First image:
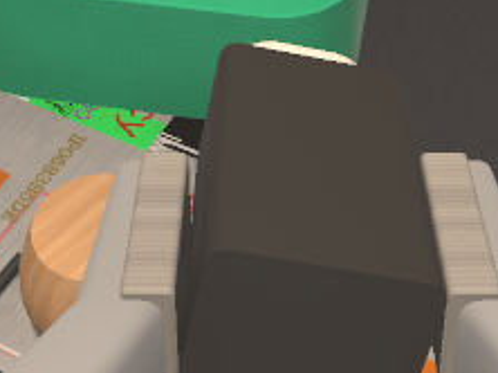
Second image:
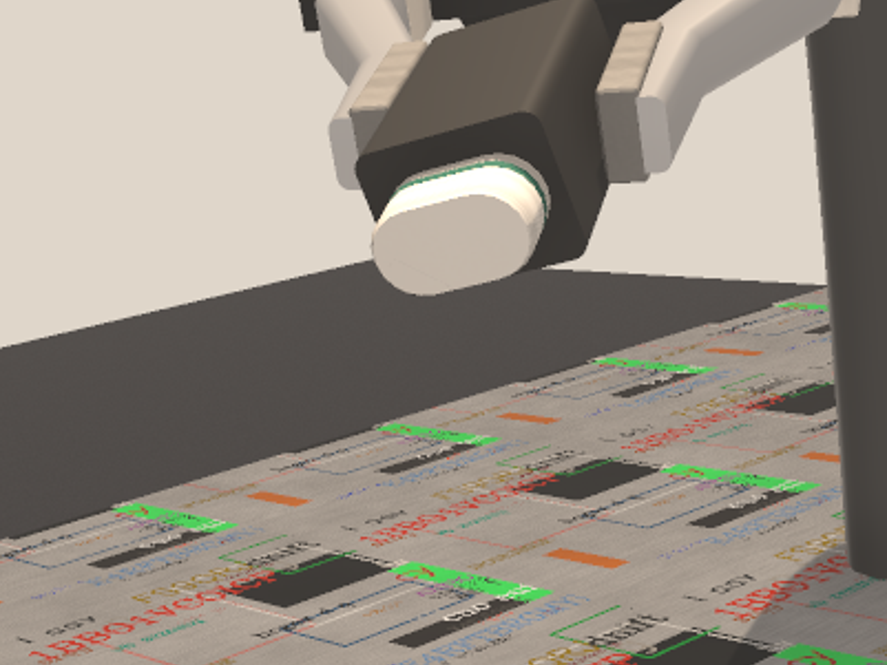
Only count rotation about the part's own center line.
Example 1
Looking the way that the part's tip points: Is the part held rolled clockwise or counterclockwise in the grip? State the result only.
clockwise

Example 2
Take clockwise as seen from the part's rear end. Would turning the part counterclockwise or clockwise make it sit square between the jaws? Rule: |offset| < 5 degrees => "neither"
counterclockwise
